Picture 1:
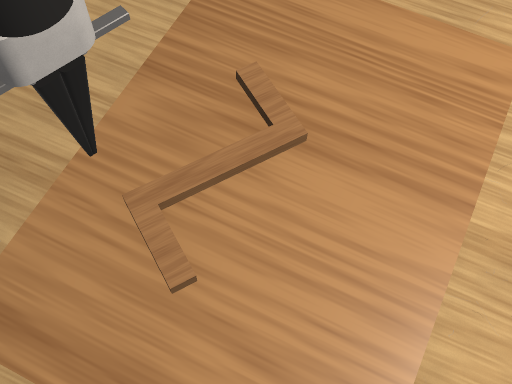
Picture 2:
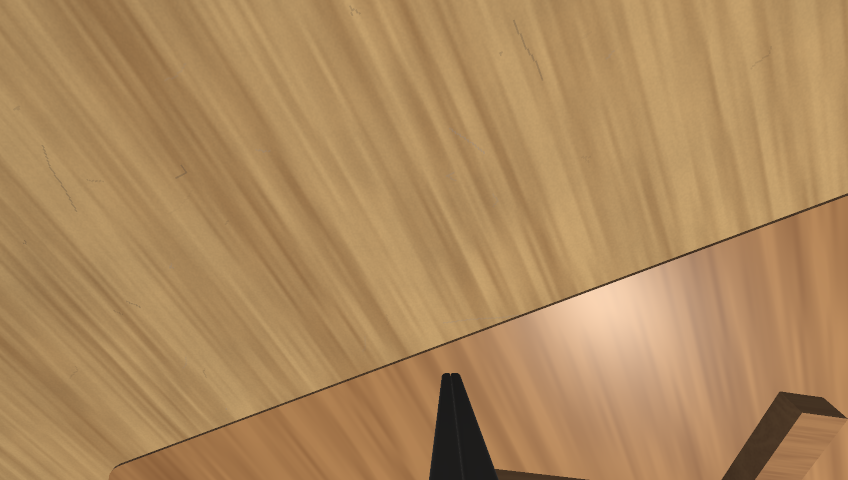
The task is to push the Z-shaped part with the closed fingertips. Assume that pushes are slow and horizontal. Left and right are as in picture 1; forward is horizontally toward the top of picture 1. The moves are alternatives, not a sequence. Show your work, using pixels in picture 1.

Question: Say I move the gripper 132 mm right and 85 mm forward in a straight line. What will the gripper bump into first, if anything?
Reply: Path of the gripper's tip: (90, 151) to (266, 64)
Height above the table: 5 mm to 5 mm
After 125 mm, a finger hits the Z-shaped part at (245, 55).
Answer: The Z-shaped part

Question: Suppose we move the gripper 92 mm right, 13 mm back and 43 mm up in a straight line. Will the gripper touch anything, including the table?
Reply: Path of the gripper's tip: (90, 151) to (210, 136)
Height above the table: 5 mm to 48 mm
Nothing is in the way.
Answer: No.

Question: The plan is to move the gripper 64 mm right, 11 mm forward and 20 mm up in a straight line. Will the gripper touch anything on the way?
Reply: Path of the gripper's tip: (90, 151) to (175, 125)
Height above the table: 5 mm to 25 mm
Nothing is in the way.
Answer: No
